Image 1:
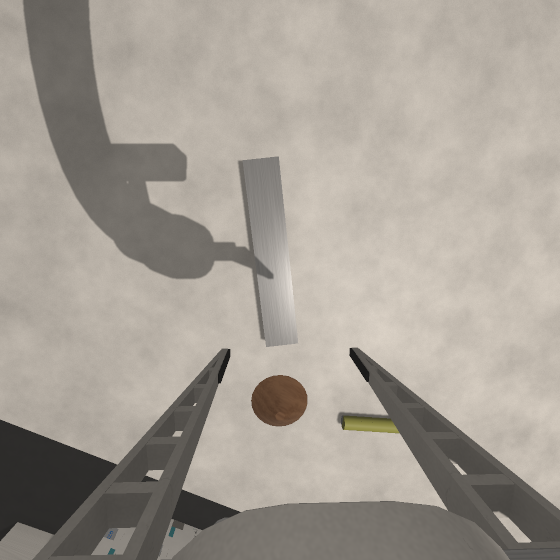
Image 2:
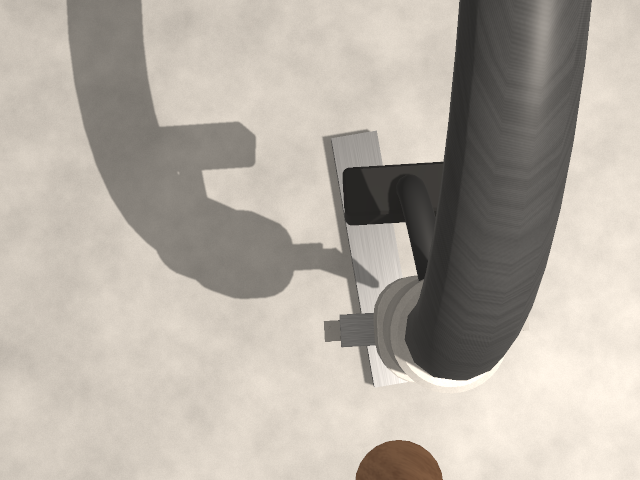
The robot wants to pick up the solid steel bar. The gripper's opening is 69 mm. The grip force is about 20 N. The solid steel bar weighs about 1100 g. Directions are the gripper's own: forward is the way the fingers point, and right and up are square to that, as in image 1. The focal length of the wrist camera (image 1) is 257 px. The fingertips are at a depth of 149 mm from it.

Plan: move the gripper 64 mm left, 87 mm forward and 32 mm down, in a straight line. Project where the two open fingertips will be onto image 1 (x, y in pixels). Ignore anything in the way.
[177, 344] and [252, 343]

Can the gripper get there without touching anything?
Yes.

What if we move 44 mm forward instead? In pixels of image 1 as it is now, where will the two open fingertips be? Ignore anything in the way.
[240, 326] and [332, 326]

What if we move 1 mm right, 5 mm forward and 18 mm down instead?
[234, 376] and [347, 375]
